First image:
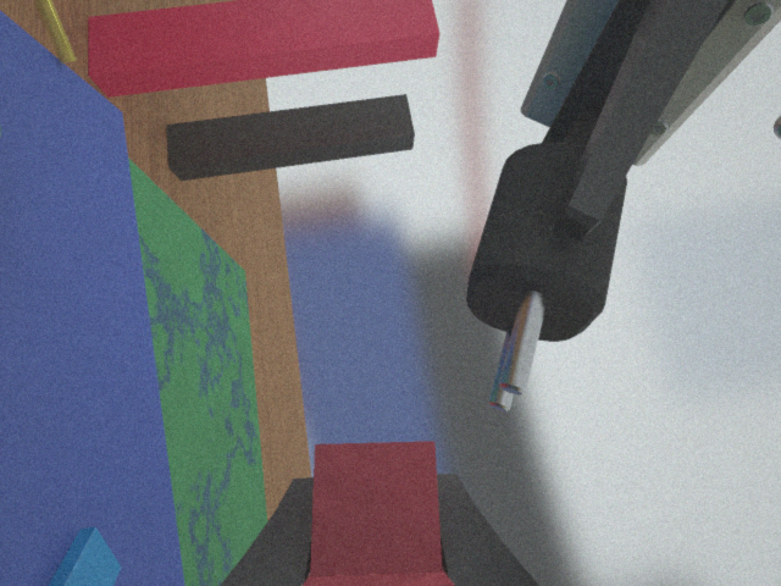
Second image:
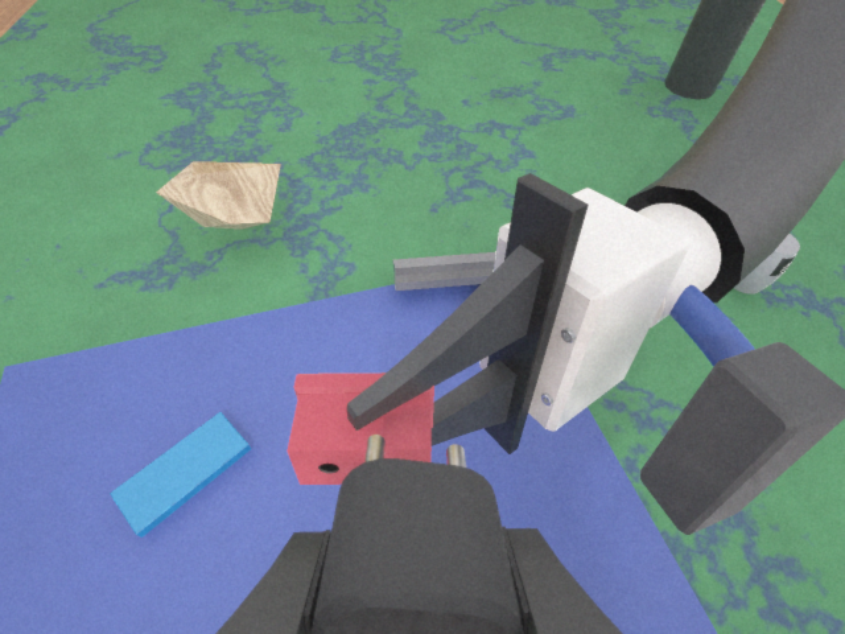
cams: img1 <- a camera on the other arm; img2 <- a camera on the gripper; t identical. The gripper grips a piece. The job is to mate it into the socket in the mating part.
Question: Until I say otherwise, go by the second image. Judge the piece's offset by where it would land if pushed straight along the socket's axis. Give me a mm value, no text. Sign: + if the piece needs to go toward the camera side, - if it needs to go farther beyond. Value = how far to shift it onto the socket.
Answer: -24

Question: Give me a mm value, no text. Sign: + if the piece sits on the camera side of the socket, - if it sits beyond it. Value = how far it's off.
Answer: 24
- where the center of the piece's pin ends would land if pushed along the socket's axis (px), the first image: (508, 439)

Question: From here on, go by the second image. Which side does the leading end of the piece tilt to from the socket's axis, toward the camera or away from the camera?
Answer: away

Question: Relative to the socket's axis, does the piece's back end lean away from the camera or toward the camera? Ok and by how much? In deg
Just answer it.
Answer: 21 deg toward

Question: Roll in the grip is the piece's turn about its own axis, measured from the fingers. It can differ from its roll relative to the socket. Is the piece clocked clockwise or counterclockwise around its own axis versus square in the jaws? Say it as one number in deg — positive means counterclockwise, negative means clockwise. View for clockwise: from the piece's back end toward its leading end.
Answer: -9
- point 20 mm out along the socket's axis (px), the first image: (374, 348)
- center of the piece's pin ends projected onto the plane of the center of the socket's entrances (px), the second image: (415, 421)
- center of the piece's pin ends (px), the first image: (504, 400)

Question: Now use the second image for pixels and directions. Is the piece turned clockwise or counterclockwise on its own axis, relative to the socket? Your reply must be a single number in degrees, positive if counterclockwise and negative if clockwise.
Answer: -9

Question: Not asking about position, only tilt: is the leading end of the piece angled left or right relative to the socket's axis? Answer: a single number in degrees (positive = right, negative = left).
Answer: +2
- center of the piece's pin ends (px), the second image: (415, 445)
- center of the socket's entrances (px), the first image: (375, 443)
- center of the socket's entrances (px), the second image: (362, 467)
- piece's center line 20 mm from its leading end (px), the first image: (528, 302)
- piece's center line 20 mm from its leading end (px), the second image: (416, 511)

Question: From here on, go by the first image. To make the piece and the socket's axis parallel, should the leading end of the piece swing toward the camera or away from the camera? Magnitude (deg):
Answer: 3 deg away

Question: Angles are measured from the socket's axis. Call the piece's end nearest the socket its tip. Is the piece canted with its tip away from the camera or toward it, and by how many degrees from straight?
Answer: Tip toward the camera, 3°

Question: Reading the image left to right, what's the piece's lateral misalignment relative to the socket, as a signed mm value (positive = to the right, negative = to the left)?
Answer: +25 mm
